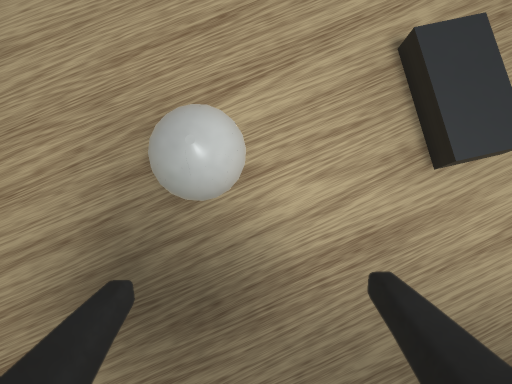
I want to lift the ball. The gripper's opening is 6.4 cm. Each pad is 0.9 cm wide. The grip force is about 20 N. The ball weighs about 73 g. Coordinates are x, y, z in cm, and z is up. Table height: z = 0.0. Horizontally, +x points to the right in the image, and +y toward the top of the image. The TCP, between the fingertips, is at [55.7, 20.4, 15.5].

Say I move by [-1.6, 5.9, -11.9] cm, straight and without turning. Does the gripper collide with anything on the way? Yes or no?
Yes

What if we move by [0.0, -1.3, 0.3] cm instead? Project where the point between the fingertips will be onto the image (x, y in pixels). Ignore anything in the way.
[251, 340]

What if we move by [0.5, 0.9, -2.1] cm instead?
[267, 251]

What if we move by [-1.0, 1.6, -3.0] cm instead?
[225, 232]

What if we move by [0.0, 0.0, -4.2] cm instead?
[251, 273]

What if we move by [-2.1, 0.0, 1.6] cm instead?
[162, 296]

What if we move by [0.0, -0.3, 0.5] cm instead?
[251, 303]

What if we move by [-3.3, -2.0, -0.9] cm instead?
[139, 354]
